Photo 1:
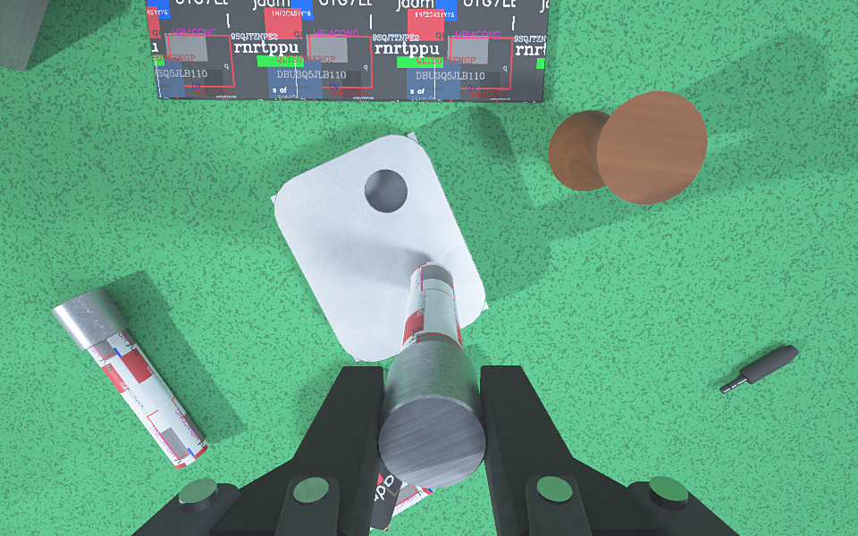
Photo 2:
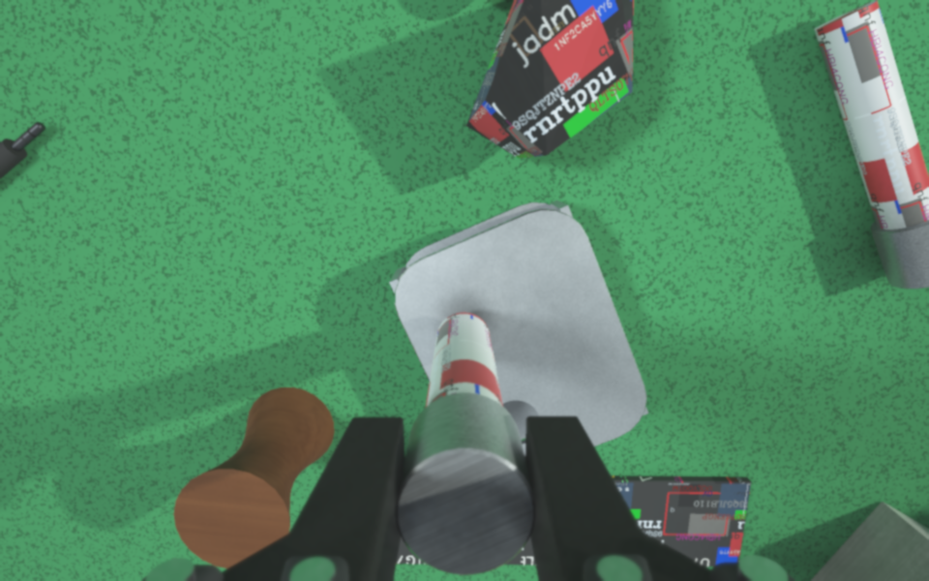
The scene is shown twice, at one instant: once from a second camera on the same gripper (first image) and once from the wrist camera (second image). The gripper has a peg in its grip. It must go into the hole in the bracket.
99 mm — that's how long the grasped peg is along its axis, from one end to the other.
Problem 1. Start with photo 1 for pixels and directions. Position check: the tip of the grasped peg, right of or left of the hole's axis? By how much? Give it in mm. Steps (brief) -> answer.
Tip at (431, 282), hole at (385, 191)
Gap along the axis ≈ 10.8 mm
Pushed straight in, it lands at (431, 275)
Its miss has a component of 44.8 px right
Scale that way ≈ 2.33 px/mm
Offset = 44.8 / 2.33 = 19.2 mm
Final answer: 19.2 mm right
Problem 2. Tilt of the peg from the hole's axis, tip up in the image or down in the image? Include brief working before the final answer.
Tip at (431, 282)
50 mm back along its center line: (431, 335)
If it were straight, that would be at (432, 328)
The difference has a component of 7.1 px down in the image
At about 3.06 px/mm, that's 7.1 / 3.06 = 2.3 mm
Its tail end leans asin(2.3 / 50) = 3° that way, so its tip points up in the image
Final answer: up
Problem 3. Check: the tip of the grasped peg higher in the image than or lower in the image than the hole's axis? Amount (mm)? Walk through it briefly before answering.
Tip at (431, 282), hole at (385, 191)
Gap along the axis ≈ 10.8 mm
Pushed straight in, it lands at (431, 275)
Its miss has a component of 84.2 px down in the image
Scale that way ≈ 2.3 px/mm
Offset = 84.2 / 2.3 = 36.6 mm
Final answer: 36.6 mm lower
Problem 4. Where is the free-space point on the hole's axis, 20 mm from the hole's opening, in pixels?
(380, 195)
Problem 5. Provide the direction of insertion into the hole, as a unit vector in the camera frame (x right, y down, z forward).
[0.00, -0.25, 0.97]
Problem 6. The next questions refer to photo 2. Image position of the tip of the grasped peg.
(463, 338)
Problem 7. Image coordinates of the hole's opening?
(515, 423)
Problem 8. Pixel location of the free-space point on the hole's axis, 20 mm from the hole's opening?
(520, 451)
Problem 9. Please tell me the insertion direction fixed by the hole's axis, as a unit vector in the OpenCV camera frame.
[0.00, -0.24, 0.97]
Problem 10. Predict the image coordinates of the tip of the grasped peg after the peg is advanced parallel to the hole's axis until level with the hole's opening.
(463, 328)
